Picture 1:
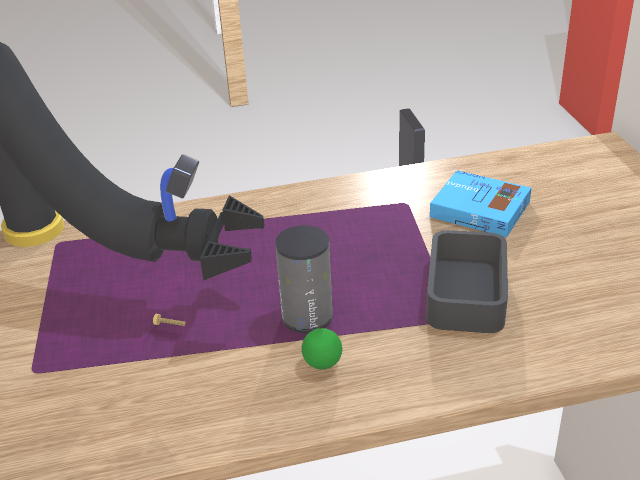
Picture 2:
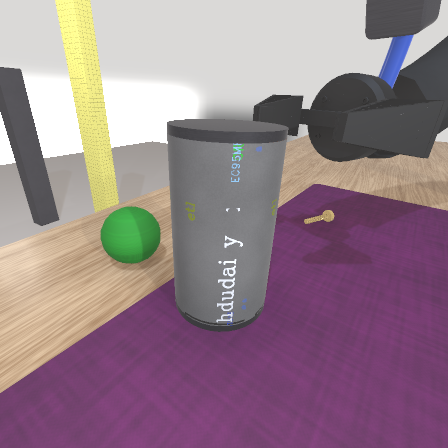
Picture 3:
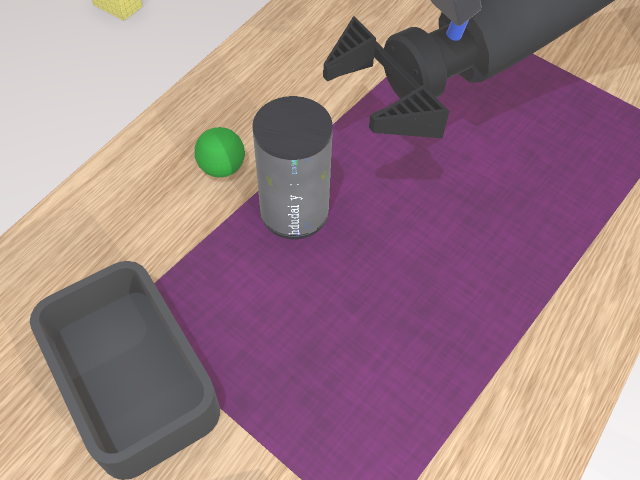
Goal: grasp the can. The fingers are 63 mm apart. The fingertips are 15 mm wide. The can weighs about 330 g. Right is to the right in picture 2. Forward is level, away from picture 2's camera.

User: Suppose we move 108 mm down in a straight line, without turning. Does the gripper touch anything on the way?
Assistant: Yes
